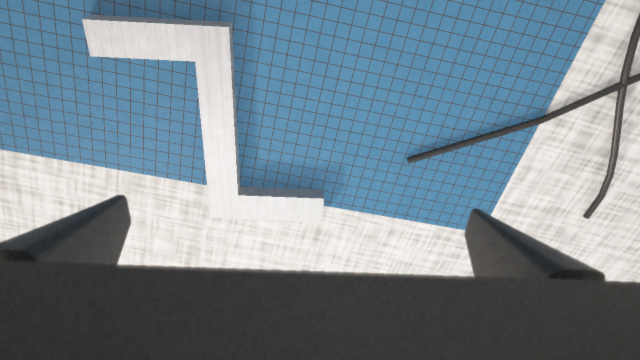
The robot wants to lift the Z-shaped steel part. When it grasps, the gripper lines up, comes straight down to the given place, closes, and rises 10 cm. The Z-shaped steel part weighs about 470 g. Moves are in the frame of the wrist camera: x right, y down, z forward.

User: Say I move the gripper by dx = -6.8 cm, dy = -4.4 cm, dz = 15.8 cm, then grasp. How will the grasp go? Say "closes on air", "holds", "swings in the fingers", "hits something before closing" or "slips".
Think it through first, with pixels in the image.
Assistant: Open fingertips: [128, 126] and [286, 133]
Their height above the table: 0.5 cm
Way in: clear.
The fingers overlap it by 0.6 cm from their tips.
Width at the pads: 2.0 cm
Once gripped, the pads press on it head-on.
Weight: about 470 g
Center of mass: [220, 130], 0.0 cm horizontally from the middle of where it's gripped
The pads can hold that.
Answer: holds
